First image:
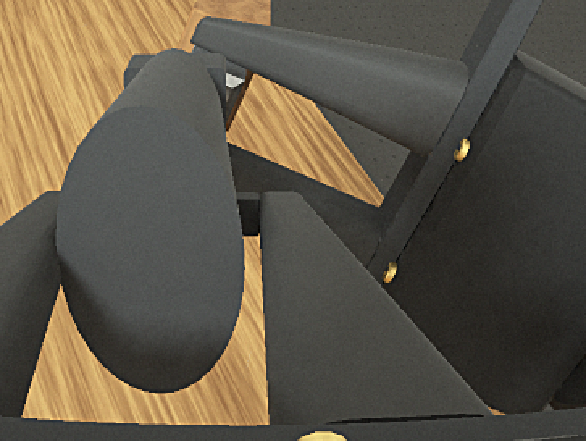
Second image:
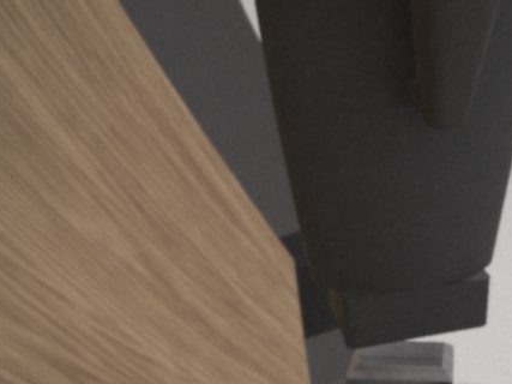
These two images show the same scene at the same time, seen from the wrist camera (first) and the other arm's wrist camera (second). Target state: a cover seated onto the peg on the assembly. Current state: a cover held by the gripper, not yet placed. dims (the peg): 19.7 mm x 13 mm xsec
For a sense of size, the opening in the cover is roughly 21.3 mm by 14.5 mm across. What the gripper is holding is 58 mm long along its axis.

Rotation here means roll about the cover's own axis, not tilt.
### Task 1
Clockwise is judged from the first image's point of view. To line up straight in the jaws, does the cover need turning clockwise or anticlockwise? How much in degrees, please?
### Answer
0 degrees
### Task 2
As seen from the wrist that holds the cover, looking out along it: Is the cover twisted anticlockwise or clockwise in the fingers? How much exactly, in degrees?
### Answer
0 degrees
